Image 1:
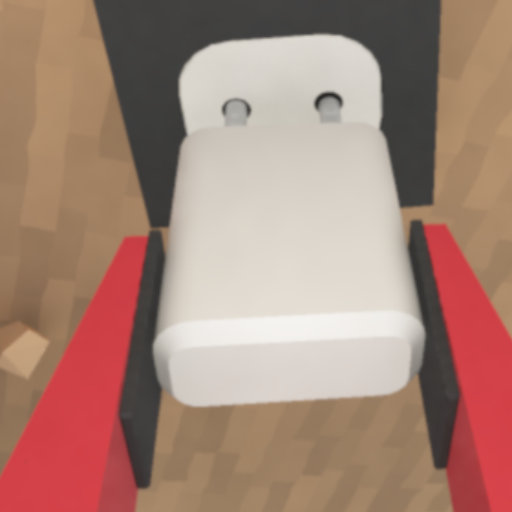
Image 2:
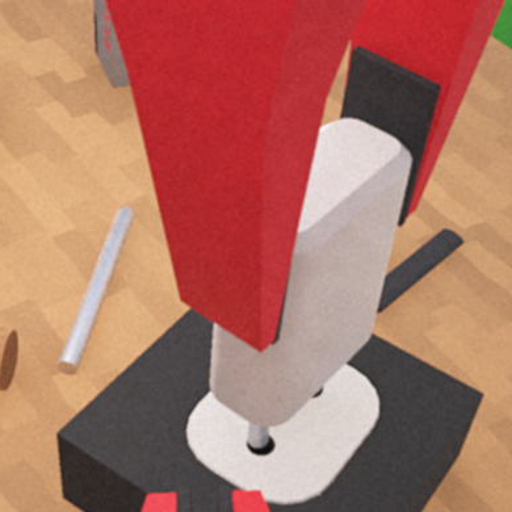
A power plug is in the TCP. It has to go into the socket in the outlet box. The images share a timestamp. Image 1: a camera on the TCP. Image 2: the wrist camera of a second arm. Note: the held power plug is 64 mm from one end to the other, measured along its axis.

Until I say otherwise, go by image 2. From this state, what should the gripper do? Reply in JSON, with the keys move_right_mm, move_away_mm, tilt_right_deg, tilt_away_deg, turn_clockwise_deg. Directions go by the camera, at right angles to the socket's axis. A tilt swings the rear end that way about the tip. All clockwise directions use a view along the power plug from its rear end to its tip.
{"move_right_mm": 0.3, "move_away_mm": -0.2, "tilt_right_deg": 1, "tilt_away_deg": -1, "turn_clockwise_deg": -3}
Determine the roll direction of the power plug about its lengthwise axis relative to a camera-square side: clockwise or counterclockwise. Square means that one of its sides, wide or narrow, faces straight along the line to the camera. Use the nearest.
Clockwise
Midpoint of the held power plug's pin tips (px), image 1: (282, 105)
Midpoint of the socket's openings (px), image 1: (282, 106)
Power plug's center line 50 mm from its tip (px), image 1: (289, 294)
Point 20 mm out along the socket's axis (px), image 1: (284, 171)
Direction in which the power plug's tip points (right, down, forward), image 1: [-0.09, -0.56, 0.82]
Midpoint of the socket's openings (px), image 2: (286, 415)
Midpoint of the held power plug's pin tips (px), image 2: (284, 413)
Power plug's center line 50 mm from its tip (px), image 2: (312, 235)
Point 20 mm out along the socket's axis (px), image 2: (297, 353)
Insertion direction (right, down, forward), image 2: [-0.10, 0.68, 0.72]
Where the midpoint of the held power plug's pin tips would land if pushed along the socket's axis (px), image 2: (284, 413)
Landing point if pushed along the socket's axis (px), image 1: (282, 105)
